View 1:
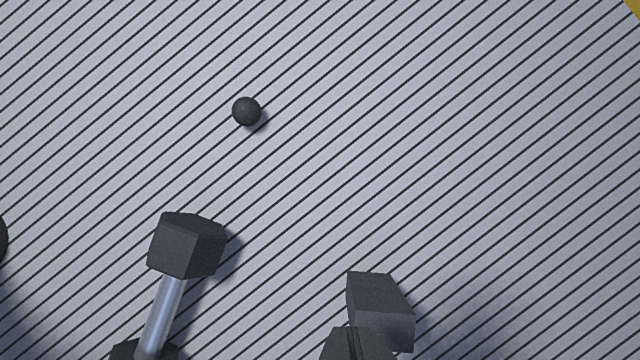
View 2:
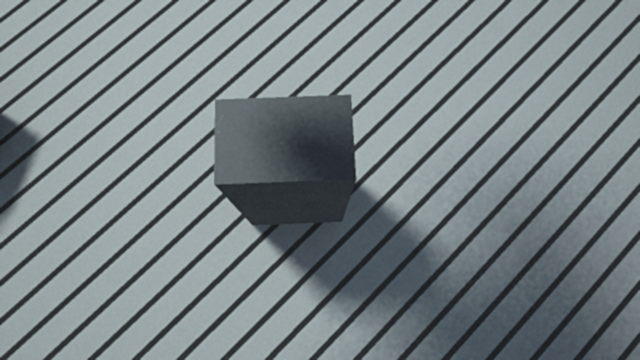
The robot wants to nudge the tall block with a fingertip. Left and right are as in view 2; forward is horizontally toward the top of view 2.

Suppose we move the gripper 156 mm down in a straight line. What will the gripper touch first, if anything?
Nothing
